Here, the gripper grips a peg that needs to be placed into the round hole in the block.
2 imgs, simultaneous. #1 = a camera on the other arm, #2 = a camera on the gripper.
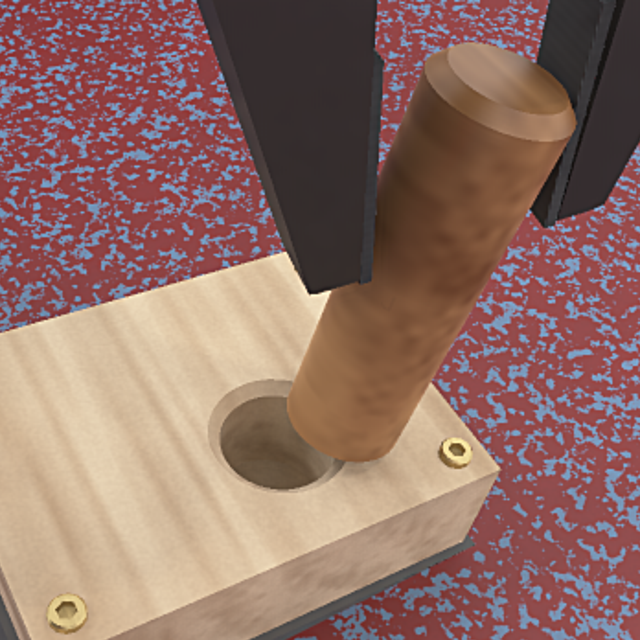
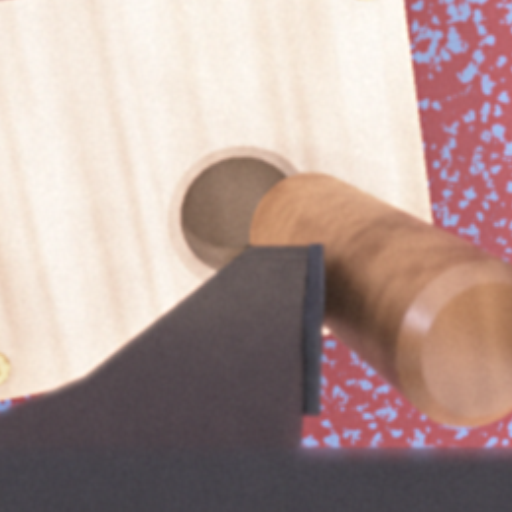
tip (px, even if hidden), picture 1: (339, 424)
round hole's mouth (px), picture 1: (279, 433)
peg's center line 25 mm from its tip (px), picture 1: (395, 309)
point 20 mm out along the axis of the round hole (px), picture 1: (295, 348)
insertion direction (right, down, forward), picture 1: [-0.12, 0.60, 0.79]
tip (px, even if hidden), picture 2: (305, 230)
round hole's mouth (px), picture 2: (242, 219)
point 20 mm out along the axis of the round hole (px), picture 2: (256, 251)
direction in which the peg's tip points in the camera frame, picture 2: [-0.34, -0.23, 0.91]
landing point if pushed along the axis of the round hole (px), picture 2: (304, 227)
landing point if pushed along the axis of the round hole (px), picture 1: (337, 429)
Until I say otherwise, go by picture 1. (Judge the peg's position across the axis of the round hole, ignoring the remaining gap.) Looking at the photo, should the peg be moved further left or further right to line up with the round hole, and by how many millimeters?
Further left, 9.0 mm
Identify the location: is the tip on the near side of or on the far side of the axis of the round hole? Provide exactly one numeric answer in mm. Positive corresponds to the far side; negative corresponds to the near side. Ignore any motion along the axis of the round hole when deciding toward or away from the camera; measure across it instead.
+3.5
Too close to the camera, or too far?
Too far.
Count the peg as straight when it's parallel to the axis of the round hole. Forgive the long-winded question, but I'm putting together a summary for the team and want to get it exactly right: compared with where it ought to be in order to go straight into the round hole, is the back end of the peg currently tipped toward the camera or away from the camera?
Away
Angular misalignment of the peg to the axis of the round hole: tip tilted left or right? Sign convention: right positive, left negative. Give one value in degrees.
-8
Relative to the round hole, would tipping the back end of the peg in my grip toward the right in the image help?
No
